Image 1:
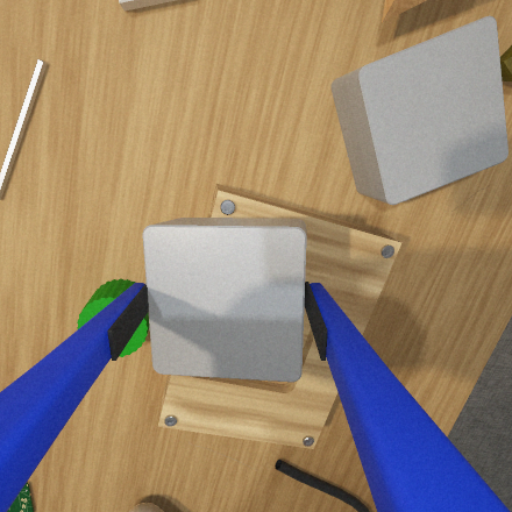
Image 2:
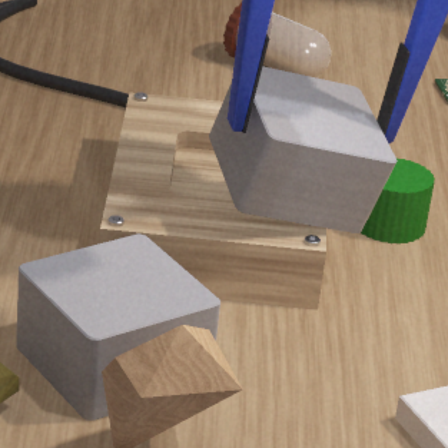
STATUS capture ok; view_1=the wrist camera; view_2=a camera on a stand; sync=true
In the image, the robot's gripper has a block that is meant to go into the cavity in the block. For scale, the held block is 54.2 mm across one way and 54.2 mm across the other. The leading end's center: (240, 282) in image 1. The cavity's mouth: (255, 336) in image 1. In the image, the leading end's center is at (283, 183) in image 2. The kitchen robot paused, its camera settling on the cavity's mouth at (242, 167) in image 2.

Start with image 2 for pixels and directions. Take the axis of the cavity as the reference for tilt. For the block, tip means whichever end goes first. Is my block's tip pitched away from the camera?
Yes.
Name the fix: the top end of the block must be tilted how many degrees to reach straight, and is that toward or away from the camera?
2 degrees away from the camera
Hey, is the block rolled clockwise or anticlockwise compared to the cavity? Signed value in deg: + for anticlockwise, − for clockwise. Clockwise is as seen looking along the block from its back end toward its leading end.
17
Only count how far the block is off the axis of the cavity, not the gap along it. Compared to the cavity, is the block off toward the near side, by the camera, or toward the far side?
Toward the near side, 27.2 mm.
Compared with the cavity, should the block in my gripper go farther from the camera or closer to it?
It should go farther from the camera.
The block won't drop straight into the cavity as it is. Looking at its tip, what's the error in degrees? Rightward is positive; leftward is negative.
-16°
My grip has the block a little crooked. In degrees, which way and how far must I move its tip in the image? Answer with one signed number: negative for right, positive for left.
-16°
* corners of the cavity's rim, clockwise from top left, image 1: (211, 266), (330, 295), (292, 394), (182, 375)
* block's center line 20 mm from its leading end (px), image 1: (231, 294)
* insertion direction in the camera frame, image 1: [-0.13, -0.36, 0.92]
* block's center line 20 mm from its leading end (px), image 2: (302, 142)
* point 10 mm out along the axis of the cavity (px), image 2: (244, 146)
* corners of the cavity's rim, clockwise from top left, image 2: (177, 130), (311, 143), (311, 208), (168, 194)
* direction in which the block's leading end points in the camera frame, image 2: [-0.33, 0.75, 0.57]
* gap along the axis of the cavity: 0.0093 m
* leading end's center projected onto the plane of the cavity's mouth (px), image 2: (280, 204)
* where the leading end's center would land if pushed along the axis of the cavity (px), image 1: (238, 275)
